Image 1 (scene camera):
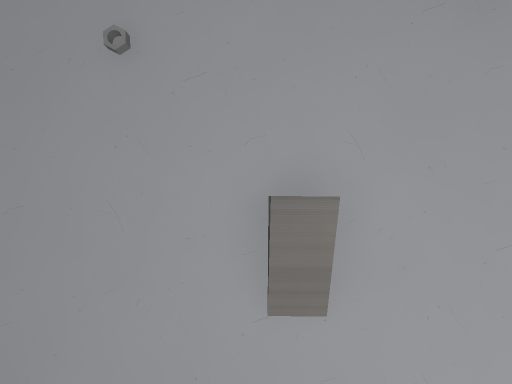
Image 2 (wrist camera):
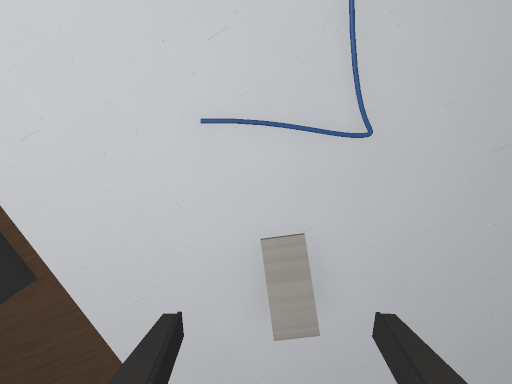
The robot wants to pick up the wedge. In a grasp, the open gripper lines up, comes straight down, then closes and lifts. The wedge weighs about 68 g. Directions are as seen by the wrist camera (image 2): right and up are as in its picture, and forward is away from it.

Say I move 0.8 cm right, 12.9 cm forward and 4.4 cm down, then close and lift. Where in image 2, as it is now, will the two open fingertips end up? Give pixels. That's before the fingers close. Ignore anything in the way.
(228, 300) and (320, 300)

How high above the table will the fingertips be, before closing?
1.3 cm

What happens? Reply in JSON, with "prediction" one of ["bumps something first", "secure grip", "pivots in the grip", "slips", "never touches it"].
{"prediction": "secure grip"}

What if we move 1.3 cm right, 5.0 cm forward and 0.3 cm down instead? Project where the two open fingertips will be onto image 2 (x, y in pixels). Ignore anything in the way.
(223, 289) and (358, 289)

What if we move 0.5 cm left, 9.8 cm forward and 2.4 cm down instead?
(210, 293) and (315, 293)

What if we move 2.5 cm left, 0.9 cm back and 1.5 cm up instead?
(121, 301) and (327, 301)

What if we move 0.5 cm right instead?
(193, 323) and (383, 323)
